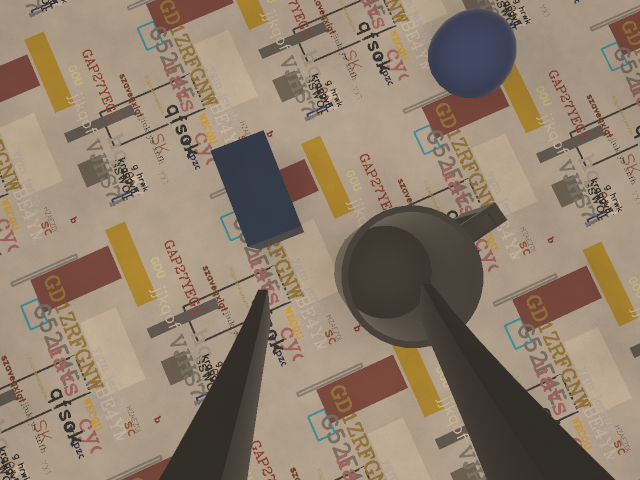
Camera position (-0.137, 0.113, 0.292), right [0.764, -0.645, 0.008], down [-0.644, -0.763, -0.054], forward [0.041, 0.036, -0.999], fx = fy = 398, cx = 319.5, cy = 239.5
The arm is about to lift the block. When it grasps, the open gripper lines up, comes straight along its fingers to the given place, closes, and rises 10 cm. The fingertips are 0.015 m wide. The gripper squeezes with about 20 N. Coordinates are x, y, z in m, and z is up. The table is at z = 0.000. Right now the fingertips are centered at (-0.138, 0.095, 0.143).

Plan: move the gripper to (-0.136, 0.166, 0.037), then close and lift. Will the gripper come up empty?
No.

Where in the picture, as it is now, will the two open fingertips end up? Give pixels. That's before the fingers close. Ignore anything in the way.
(221, 199) and (308, 196)
